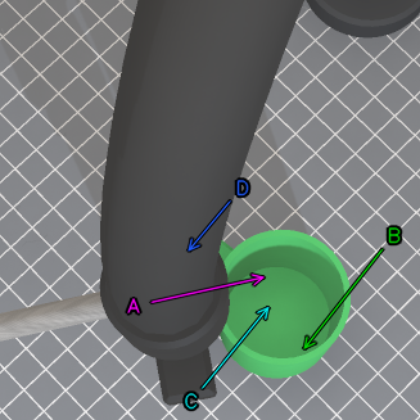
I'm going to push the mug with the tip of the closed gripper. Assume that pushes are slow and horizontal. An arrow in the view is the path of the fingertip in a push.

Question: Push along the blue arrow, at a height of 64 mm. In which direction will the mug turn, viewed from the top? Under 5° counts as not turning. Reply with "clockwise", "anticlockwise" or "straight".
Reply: anticlockwise
